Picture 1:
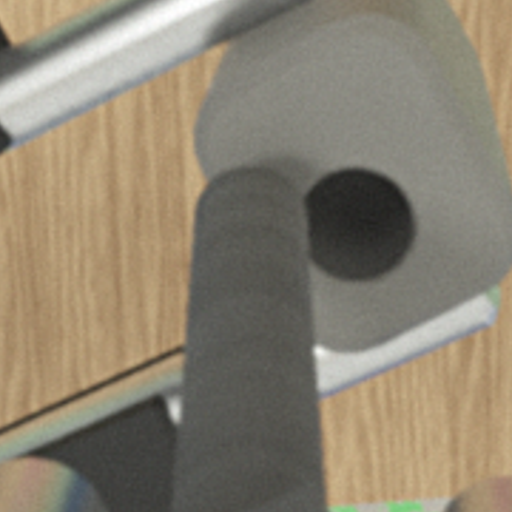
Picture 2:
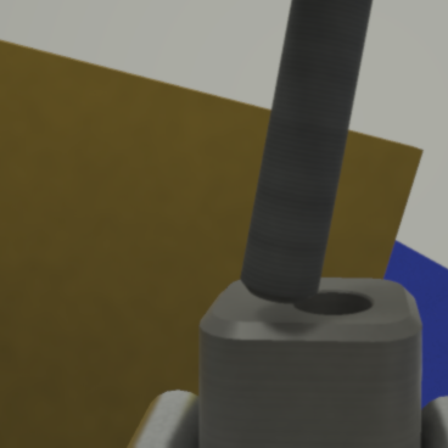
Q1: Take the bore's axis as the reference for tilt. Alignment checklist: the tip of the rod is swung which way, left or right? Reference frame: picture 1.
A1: left
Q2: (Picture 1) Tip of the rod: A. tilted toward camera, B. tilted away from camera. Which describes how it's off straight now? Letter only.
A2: A
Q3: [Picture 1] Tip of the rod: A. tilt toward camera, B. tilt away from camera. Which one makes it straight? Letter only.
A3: B
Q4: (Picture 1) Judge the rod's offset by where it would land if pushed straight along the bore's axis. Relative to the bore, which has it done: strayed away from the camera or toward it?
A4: toward
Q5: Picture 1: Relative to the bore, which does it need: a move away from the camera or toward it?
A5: away
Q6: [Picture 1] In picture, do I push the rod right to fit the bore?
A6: Yes
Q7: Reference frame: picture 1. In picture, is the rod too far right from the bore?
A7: No
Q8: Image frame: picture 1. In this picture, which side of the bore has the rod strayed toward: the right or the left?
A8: It has strayed toward the left.
